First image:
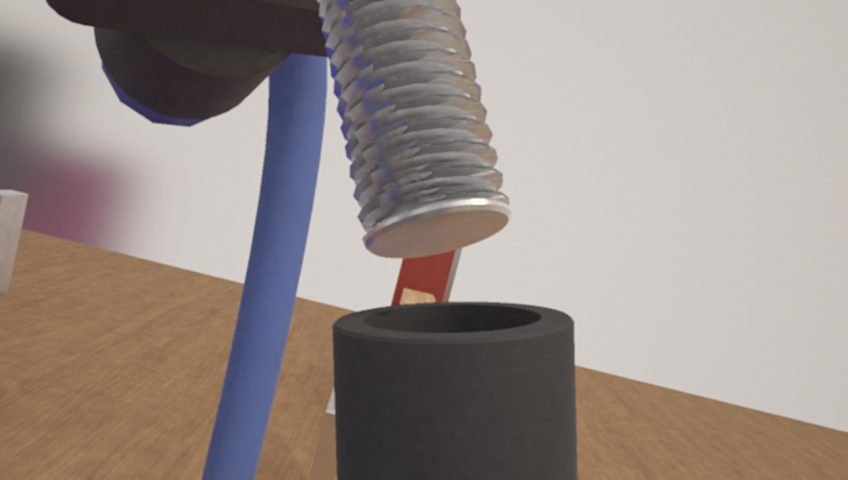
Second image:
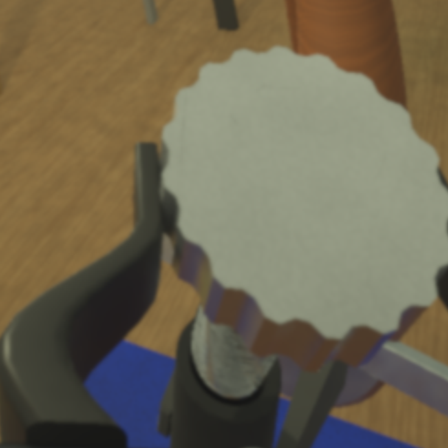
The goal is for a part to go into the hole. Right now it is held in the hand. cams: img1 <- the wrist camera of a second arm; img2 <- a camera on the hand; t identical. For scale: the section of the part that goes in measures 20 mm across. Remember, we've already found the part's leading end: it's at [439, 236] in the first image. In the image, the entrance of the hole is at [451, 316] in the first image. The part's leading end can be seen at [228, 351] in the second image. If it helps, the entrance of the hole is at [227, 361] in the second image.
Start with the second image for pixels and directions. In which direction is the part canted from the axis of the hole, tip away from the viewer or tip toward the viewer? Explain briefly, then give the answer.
Tip at [228, 351]
50 mm back along its center line: [257, 278]
If it were straight, that would be at [243, 202]
The difference has a component of 61.0 px toward the viewer
At about 3.67 px/mm, that's 61.0 / 3.67 = 16.6 mm
Its rear end leans asin(16.6 / 50) = 19° that way, so its tip points away from the viewer
Final answer: away
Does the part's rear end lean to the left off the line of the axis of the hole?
no
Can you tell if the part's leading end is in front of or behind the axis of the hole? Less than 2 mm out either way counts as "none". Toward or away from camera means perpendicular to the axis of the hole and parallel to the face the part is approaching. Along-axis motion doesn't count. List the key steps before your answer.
The second image: tip at [228, 351], hole at [227, 361]
The first image: tip at [439, 236], hole at [451, 316]
Let g be the gap along the axis, d the offset away from the second image's camera, and s the offset to the right in the second image
s ≈ -0.1 mm
In the second image it looks 2.1 mm out along the axis: 0.58 g + 0.82 d = 2.1
In the first image it looks 10.2 mm out along the axis: 0.99 g - 0.15 d - 0.05 s = 10.2
Solving: g = 9.7 mm, d = -4.3 mm
Final answer: in front
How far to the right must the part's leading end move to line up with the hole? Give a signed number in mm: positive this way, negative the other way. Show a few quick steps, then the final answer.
Tip at [228, 351], hole at [227, 361]
Gap along the axis ≈ 9.7 mm
Pushed straight in, it lands at [226, 377]
Its miss has a component of 0.2 px to the left
Scale that way ≈ 3.91 px/mm
Offset = 0.2 / 3.91 = 0.1 mm
Final answer: 0.1
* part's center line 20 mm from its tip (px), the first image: [408, 99]
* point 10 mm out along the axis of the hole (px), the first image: [449, 234]
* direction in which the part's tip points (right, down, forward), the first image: [0.20, 0.94, -0.28]
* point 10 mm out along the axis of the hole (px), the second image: [230, 335]
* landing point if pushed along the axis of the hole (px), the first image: [441, 312]
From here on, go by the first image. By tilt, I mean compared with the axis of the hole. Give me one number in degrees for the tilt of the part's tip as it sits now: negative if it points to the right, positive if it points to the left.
-11°
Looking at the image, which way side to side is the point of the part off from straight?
Right
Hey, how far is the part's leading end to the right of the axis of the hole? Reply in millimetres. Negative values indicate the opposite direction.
-1.3
